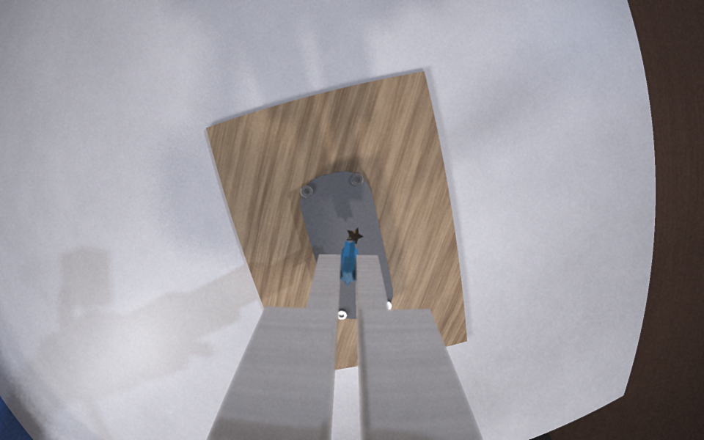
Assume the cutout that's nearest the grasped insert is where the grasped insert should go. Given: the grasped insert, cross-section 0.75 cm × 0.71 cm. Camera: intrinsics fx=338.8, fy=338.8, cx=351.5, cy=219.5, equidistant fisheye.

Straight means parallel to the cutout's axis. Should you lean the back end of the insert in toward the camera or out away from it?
toward
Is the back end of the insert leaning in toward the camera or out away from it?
away
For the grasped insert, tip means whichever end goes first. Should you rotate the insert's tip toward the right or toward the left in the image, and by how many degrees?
Toward the left, 2°
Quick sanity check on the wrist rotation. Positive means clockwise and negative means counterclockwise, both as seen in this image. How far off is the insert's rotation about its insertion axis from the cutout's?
14°
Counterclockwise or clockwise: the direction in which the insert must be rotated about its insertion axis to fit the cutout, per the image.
counterclockwise
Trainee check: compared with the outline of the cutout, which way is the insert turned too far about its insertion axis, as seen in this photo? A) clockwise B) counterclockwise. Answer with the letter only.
A
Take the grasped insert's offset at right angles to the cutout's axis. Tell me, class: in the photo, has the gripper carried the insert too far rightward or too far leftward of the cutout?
It has carried it too far leftward.
